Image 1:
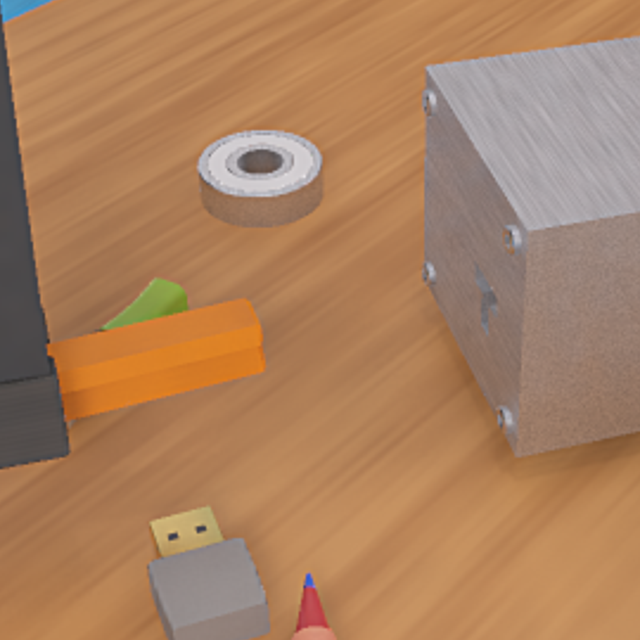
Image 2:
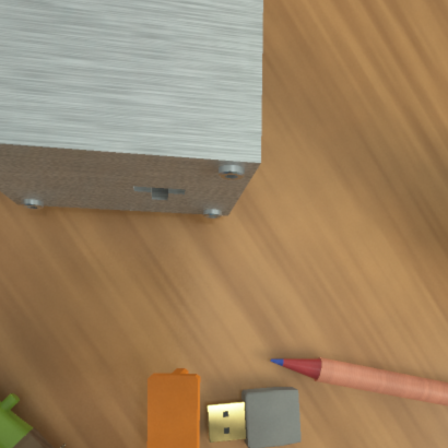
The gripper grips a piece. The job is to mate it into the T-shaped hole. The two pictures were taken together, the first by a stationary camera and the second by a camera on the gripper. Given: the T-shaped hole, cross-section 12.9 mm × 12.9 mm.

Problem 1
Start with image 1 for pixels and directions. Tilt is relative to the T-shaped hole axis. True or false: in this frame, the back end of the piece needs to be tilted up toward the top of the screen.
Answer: True
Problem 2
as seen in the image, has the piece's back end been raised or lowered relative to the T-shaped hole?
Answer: it's been lowered.
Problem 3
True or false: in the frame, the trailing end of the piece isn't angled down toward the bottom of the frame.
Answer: False
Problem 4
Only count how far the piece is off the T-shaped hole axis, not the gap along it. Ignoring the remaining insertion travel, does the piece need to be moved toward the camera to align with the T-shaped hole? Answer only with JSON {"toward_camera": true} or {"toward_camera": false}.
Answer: {"toward_camera": false}
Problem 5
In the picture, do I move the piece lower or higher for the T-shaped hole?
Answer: Move it lower in the picture.
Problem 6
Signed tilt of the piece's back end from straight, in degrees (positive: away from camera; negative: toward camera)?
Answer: +2°
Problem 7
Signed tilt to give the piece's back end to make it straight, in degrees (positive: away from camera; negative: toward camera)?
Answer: -2°
